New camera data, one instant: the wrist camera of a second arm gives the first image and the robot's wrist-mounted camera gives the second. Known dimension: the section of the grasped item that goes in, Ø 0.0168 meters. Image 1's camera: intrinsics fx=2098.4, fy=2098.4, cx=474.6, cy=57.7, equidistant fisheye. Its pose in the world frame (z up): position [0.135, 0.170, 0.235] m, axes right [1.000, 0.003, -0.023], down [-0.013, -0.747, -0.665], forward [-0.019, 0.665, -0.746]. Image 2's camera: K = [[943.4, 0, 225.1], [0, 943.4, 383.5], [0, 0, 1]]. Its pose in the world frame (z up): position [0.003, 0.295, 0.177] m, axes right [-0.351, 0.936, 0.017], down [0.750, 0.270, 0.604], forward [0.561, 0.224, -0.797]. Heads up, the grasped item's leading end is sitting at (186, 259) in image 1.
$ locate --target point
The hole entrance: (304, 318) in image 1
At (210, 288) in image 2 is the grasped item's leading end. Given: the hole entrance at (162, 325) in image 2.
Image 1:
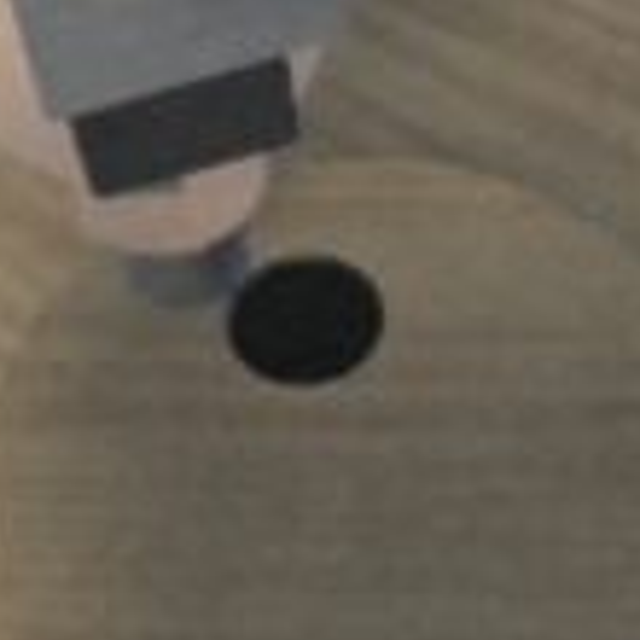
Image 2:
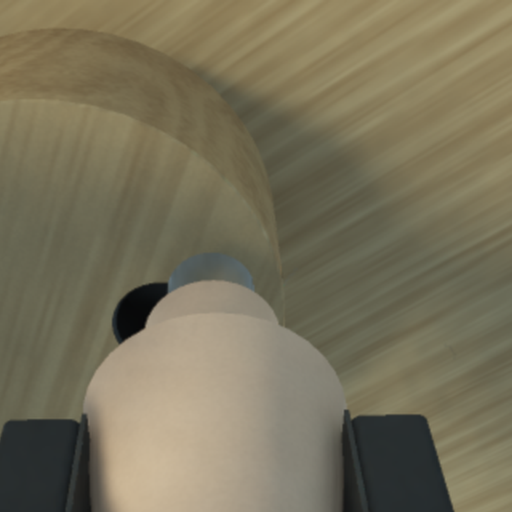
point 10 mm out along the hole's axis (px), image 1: (297, 272)
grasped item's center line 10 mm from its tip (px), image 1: (175, 211)
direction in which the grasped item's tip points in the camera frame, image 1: [0.03, 0.67, 0.74]
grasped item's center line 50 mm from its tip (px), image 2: (216, 460)
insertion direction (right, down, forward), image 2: [-0.02, -0.60, 0.80]
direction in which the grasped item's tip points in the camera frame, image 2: [-0.03, -0.60, 0.80]
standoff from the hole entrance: 5.8 mm
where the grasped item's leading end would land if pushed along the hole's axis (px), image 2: (210, 273)
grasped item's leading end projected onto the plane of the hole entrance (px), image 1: (192, 286)
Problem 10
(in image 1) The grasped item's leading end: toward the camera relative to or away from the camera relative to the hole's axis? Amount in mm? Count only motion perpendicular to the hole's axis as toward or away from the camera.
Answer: away, 8.4 mm
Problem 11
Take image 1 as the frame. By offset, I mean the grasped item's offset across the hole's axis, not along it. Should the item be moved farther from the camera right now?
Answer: No
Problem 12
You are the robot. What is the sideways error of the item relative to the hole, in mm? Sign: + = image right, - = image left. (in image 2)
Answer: +9.5 mm
